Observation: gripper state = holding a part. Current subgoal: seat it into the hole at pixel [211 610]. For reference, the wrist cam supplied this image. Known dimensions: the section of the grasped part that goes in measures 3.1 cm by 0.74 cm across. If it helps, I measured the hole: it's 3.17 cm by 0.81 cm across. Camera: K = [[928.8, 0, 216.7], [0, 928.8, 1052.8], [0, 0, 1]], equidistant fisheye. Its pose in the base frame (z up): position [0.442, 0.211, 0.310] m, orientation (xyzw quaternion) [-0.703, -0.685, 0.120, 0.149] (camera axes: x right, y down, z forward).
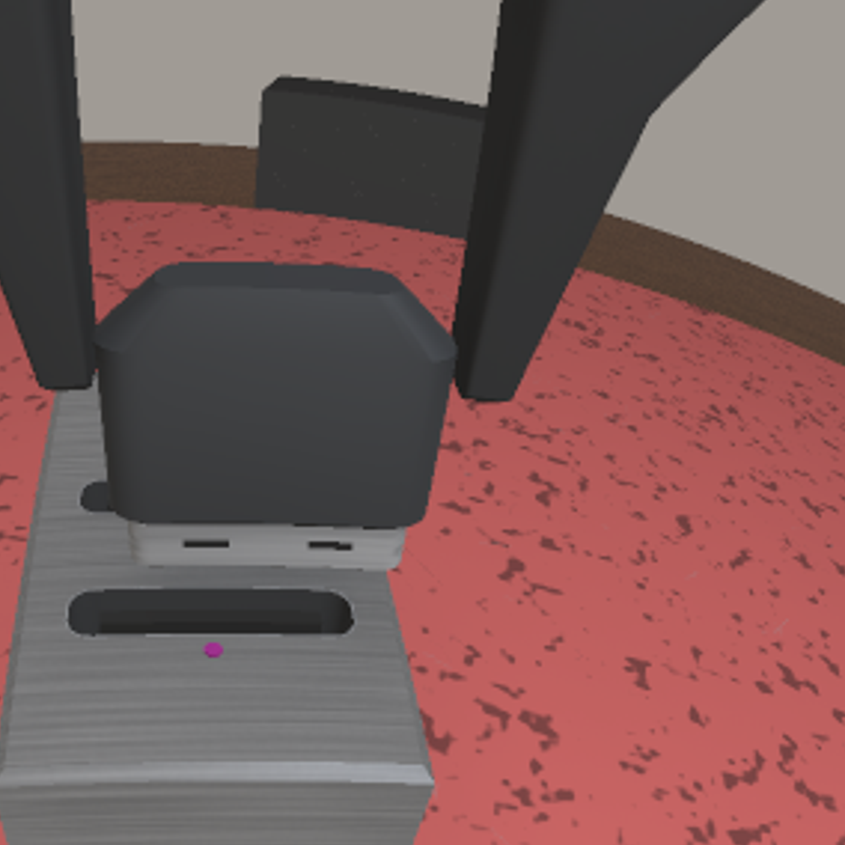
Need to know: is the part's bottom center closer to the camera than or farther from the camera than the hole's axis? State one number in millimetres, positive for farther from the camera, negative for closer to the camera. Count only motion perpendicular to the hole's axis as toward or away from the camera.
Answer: 9.0

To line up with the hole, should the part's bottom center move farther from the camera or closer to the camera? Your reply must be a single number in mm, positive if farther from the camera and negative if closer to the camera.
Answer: -9.0

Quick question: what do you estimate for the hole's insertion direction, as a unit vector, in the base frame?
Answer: [0.00, 0.00, -1.00]

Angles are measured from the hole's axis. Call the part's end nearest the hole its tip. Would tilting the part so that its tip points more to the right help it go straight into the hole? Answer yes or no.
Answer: no

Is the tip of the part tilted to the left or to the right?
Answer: The tip is tilted to the right.

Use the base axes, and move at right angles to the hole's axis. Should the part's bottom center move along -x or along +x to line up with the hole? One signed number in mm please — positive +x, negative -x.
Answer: 8.4

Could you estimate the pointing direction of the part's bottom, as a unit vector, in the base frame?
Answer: [0.00, 0.03, -1.00]

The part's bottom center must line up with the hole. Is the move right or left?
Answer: Left

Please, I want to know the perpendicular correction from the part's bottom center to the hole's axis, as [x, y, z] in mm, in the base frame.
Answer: [8.4, -6.5, 0.0]

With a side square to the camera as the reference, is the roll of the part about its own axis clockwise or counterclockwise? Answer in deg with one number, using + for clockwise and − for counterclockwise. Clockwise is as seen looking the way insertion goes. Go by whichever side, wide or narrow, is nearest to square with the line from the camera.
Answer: -4

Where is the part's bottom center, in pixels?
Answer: (266, 548)

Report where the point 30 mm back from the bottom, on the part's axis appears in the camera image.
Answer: (277, 316)

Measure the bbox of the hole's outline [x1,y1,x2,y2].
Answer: [68, 588, 352, 636]

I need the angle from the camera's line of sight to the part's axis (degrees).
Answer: 53 deg

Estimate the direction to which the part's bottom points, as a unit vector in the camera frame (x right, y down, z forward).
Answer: [0.00, 0.37, 0.93]

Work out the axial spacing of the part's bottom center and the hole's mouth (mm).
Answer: 2.7 mm

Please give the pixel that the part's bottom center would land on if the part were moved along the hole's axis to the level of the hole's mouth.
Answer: (264, 566)

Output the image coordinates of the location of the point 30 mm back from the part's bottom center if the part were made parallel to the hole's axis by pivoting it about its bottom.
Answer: (288, 316)
